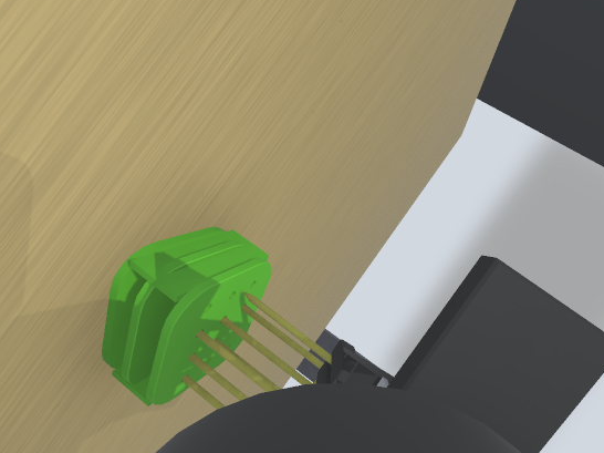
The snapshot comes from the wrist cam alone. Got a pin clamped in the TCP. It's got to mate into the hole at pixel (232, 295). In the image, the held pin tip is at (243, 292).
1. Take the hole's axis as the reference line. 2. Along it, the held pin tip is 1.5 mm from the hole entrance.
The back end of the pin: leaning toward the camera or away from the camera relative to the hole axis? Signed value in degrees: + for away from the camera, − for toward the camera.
+2
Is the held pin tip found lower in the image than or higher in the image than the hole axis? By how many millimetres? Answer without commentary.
4.0 mm higher
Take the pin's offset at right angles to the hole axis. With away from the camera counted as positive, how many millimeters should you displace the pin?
-4.0 mm
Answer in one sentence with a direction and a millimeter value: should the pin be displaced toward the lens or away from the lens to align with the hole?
It should be displaced 4.0 mm toward the lens.
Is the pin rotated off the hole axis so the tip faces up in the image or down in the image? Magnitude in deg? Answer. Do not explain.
1° up
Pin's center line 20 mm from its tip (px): (278, 319)
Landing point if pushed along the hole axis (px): (240, 290)
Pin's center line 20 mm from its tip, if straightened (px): (278, 318)
